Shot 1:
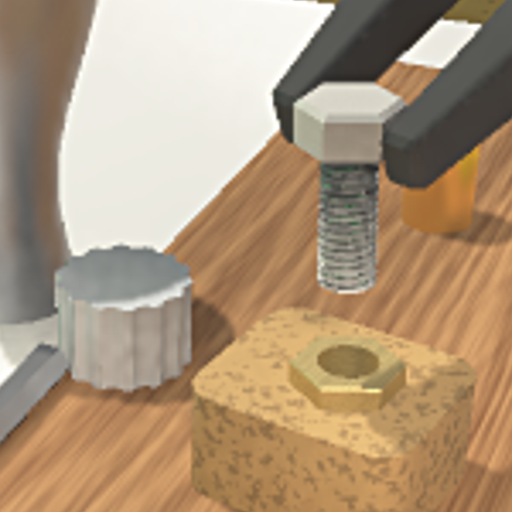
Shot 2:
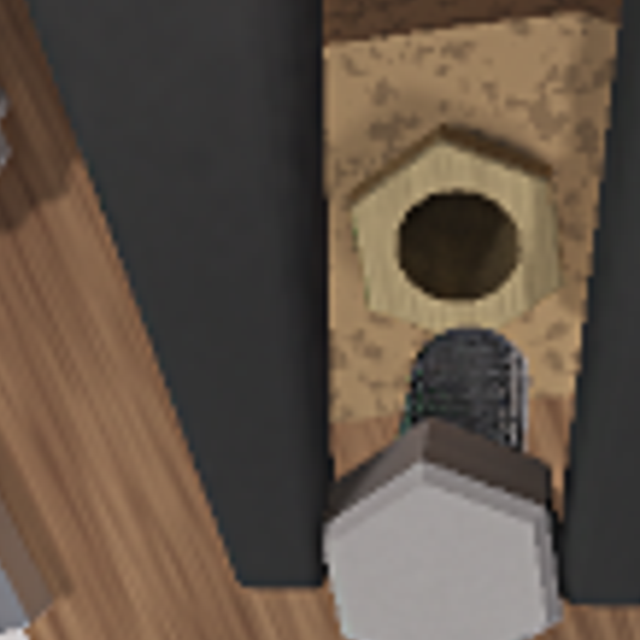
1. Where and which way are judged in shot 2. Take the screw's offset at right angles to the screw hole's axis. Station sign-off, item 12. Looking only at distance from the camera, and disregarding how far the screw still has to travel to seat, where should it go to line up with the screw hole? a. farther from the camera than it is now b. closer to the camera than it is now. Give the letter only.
b
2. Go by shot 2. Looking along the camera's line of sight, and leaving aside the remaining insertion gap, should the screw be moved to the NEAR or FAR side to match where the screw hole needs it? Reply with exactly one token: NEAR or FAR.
NEAR
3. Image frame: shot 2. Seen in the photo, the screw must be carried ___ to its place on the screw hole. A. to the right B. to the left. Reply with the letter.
B
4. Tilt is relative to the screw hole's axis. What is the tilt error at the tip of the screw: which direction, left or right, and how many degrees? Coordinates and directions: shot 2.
Right, 3°
